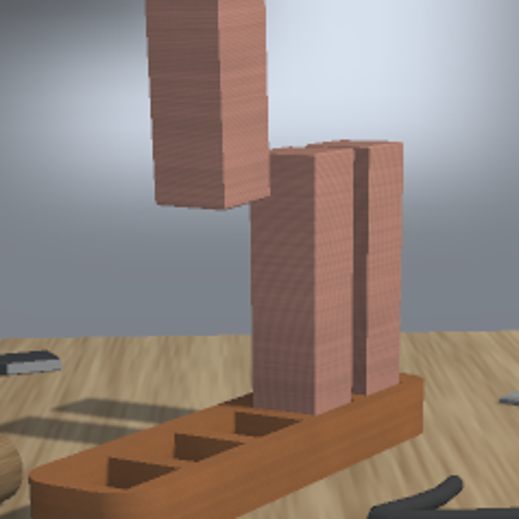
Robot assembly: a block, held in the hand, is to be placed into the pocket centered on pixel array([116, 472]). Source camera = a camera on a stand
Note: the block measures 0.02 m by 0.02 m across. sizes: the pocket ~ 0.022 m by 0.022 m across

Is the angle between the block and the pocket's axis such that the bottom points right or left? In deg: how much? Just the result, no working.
right, 1.1°

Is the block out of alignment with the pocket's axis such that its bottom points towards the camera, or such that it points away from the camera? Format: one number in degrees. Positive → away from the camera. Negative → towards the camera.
3.5

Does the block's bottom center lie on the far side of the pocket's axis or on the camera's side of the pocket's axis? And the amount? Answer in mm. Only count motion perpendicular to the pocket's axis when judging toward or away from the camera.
far side, 32.2 mm

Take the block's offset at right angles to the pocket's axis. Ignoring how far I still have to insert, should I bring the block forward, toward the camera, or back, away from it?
I should bring it forward.
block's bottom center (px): x=213, y=201
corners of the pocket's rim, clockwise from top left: x=50, y=477, x=107, y=456, x=181, y=468, x=126, y=489
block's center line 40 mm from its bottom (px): x=206, y=25
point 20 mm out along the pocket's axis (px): x=112, y=388
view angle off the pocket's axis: 75.2°
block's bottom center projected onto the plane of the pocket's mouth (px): x=218, y=437
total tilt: 3.7°
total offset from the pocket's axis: 40.9 mm
